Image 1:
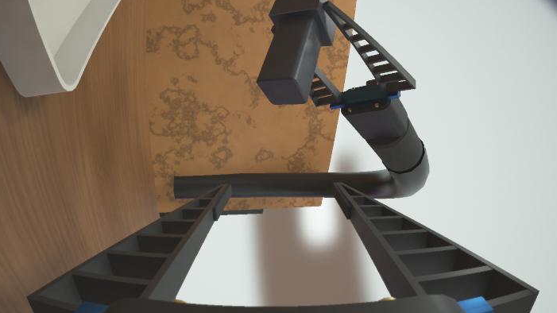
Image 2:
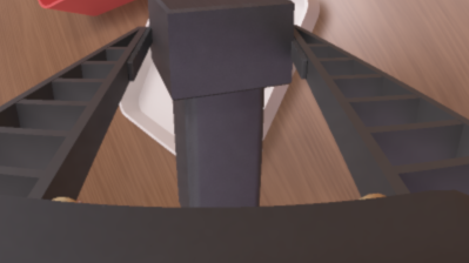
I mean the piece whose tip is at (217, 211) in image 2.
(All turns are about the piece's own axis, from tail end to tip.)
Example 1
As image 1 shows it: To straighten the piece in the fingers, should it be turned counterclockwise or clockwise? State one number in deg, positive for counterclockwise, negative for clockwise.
17
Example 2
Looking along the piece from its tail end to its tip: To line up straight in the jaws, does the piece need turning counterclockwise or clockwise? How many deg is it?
clockwise, 17 degrees
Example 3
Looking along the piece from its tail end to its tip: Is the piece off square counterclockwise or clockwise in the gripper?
counterclockwise
